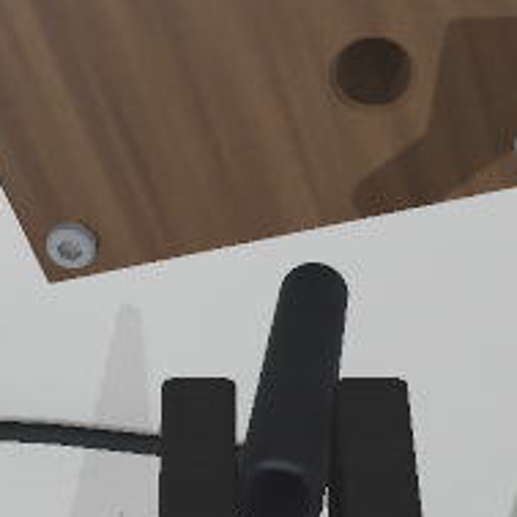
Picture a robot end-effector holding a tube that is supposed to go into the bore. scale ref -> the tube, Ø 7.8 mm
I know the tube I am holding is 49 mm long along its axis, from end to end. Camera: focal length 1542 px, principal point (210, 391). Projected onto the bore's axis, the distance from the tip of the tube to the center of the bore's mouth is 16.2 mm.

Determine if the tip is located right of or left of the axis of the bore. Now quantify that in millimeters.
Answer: 4.8 mm left
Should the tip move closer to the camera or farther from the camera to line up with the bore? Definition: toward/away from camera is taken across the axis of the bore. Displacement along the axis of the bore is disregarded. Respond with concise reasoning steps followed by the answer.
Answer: Tip at (313, 294), bore at (374, 75)
Gap along the axis ≈ 16.2 mm
Pushed straight in, it lands at (322, 212)
Its miss has a component of 140.2 px farther from the camera
Scale that way ≈ 7.32 px/mm
Offset = 140.2 / 7.32 = 19.2 mm
Answer: closer
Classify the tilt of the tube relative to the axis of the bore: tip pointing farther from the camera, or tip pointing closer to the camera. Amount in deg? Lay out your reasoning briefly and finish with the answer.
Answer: If it were straight, the tube would be seen about 38° from end-on
It's seen about 21° from end-on
Its rear end leans 38 - 21 = 17° closer to the camera, so its tip points farther from the camera
Answer: 17° farther
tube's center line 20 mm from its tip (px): (301, 364)
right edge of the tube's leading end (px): (348, 297)
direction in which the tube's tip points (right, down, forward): [0.12, -0.41, 0.90]
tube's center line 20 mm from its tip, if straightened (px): (302, 413)
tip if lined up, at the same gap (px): (369, 154)
